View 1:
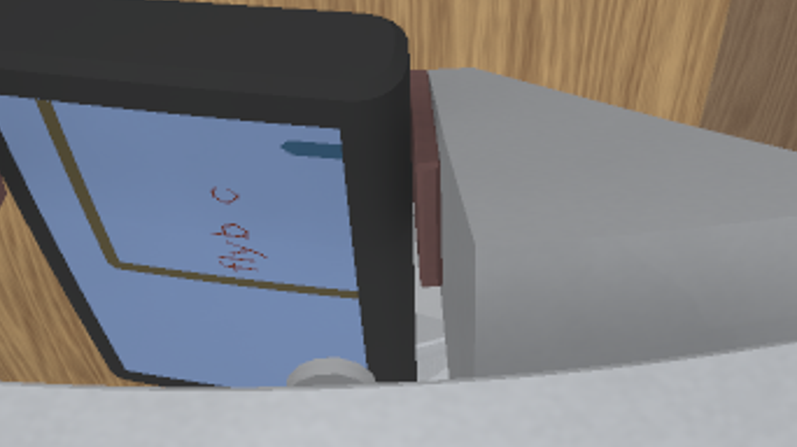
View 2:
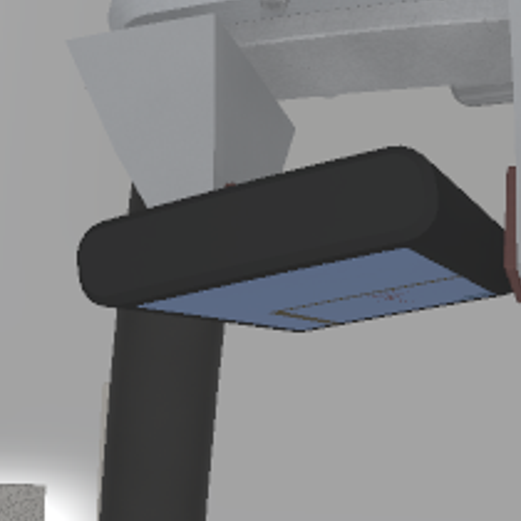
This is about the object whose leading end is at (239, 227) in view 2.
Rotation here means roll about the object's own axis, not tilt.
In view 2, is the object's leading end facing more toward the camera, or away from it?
Toward

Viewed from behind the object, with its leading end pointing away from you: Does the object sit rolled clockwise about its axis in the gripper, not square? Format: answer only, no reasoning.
Yes
